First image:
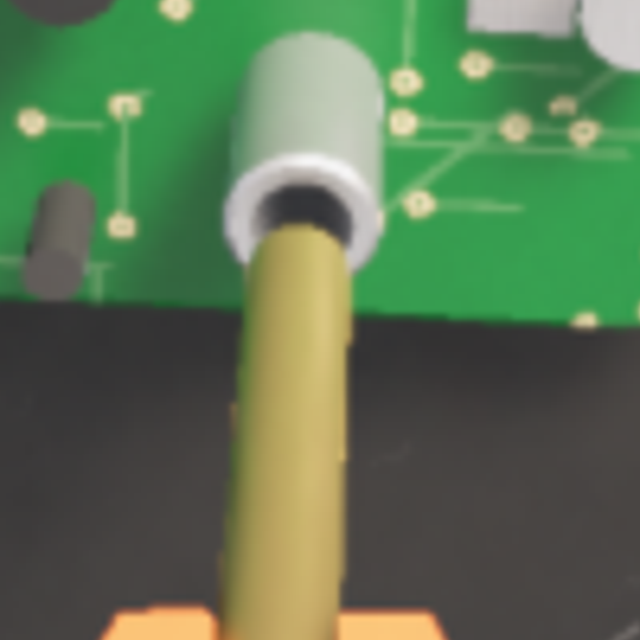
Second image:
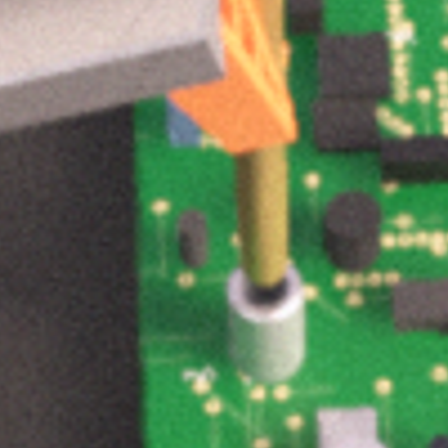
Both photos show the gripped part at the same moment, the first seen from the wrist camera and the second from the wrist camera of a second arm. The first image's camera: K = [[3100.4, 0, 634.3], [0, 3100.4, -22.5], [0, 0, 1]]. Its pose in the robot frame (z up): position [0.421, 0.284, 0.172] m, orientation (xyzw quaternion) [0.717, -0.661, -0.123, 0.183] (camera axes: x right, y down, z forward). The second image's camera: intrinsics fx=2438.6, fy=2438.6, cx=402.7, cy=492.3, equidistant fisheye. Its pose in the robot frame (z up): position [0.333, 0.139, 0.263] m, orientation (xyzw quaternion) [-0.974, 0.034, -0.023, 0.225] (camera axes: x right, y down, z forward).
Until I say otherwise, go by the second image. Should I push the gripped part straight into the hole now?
Yes. It's lined up and straight, so push it straight in.
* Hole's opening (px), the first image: [302, 227]
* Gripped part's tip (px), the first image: [298, 270]
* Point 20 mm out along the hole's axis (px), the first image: [289, 429]
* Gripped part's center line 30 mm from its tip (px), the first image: [278, 612]
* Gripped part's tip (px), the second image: [263, 264]
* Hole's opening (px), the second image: [264, 286]
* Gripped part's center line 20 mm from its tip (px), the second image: [260, 166]
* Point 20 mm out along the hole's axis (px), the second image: [260, 191]
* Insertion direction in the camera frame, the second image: [-0.03, 0.44, 0.90]
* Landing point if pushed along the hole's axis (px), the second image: [264, 285]
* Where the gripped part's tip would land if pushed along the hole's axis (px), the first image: [300, 226]
